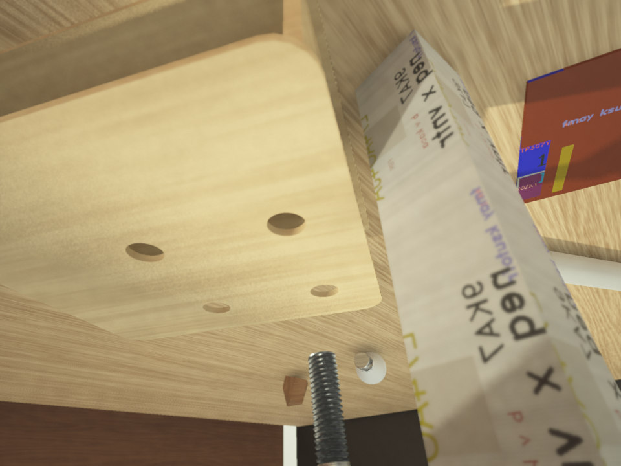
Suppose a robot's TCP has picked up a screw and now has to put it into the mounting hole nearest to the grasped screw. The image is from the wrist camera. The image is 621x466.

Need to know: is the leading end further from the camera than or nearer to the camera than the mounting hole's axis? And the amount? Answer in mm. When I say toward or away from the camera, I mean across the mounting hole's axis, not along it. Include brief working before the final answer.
Leading end at [321, 355], mounting hole at [324, 291]
Gap along the axis ≈ 20.2 mm
Pushed straight in, it lands at [317, 288]
Its miss has a component of 2.8 px nearer to the camera
Scale that way ≈ 1.39 px/mm
Offset = 2.8 / 1.39 = 2.0 mm
So: nearer, 2.0 mm
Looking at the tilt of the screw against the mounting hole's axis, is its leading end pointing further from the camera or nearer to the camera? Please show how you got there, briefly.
If it were straight, the screw would be seen about 75° from end-on
It's seen about 69° from end-on
Its back end leans 75 - 69 = 6° nearer to the camera, so its leading end points further from the camera
So: further
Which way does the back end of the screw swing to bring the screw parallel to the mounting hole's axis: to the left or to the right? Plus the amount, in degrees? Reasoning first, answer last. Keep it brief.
Leading end at [321, 355]
20 mm back along its center line: [330, 437]
If it were straight, that would be at [326, 439]
The difference has a component of 4.0 px to the right
At about 4.14 px/mm, that's 4.0 / 4.14 = 1.0 mm
Its back end leans asin(1.0 / 20) = 3° that way, so its leading end points to the left
So: left, 3°
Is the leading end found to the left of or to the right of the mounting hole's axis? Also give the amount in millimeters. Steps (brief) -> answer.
Leading end at [321, 355], mounting hole at [324, 291]
Gap along the axis ≈ 20.2 mm
Pushed straight in, it lands at [317, 288]
Its miss has a component of 6.4 px to the left
Scale that way ≈ 3.2 px/mm
Offset = 6.4 / 3.2 = 2.0 mm
So: left, 2.0 mm
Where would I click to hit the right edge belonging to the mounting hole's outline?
[338, 290]
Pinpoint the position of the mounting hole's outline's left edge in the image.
[310, 292]
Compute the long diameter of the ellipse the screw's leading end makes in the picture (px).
28 px
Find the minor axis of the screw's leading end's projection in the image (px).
10 px
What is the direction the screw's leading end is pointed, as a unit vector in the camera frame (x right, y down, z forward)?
[-0.08, -0.76, 0.65]
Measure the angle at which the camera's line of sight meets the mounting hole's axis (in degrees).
65°
